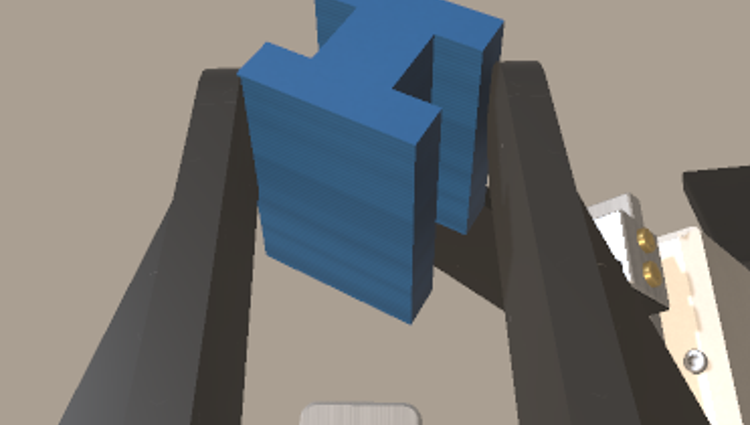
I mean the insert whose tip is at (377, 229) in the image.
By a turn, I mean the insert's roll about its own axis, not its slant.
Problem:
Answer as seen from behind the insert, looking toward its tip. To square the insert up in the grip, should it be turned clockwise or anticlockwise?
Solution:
Anticlockwise
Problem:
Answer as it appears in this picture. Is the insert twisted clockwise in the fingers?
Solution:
Yes
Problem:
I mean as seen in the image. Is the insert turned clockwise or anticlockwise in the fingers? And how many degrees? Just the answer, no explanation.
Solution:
30 degrees clockwise
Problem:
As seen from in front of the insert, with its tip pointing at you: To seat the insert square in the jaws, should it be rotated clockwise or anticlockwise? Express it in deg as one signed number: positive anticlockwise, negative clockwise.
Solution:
-30
